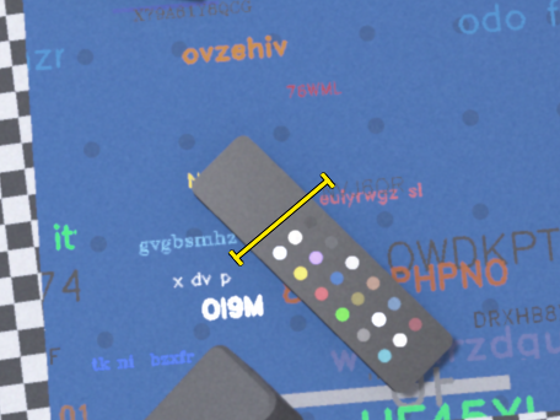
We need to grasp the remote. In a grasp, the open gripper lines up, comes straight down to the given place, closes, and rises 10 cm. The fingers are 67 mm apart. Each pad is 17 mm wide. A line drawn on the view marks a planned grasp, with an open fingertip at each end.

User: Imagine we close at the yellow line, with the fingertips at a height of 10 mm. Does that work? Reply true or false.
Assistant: true
